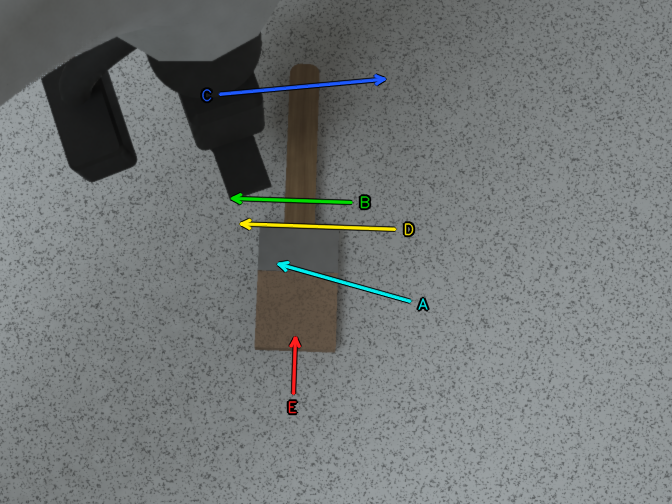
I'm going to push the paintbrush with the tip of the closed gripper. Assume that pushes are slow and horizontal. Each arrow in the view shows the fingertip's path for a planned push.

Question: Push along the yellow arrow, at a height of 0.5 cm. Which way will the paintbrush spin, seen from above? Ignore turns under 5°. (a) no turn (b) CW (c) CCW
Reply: c
